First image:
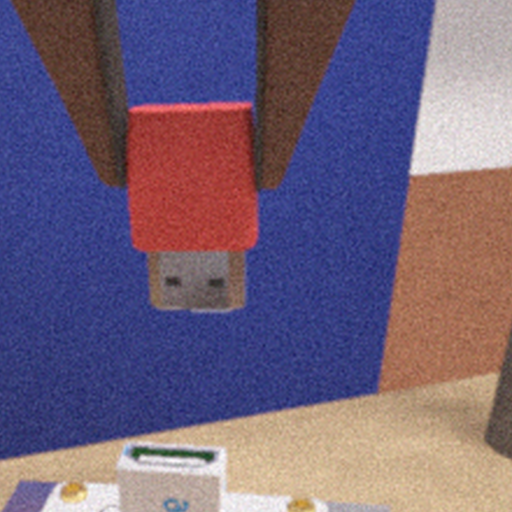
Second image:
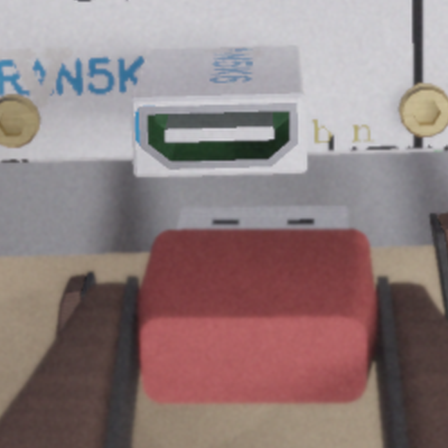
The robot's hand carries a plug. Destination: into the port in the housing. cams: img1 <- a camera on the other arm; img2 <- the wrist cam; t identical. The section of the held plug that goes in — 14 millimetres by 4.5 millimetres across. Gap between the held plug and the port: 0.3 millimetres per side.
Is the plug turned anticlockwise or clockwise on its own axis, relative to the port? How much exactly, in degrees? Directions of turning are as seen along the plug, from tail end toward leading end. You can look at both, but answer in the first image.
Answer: 1 deg clockwise

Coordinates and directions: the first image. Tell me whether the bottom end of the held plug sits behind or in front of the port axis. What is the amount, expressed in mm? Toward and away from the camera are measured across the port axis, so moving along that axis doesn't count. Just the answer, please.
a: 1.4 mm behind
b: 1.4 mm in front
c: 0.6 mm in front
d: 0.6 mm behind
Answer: b

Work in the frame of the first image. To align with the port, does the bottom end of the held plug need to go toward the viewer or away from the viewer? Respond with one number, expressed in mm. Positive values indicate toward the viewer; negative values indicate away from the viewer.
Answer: -1.4
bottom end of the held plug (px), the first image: (197, 305)
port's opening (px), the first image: (171, 456)
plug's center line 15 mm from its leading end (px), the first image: (193, 200)
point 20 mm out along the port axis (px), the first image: (168, 348)
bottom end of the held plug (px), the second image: (264, 230)
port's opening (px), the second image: (219, 136)
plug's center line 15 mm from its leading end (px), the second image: (259, 297)
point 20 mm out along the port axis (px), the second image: (212, 196)
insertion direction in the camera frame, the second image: [0.00, -0.27, 0.96]
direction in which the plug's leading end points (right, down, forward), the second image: [0.03, -0.28, 0.96]
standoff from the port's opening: 27.4 mm
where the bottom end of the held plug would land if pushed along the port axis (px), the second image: (265, 142)
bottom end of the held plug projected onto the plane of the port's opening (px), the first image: (198, 460)

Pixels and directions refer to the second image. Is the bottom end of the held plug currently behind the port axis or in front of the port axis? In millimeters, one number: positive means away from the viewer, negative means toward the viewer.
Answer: 0.3
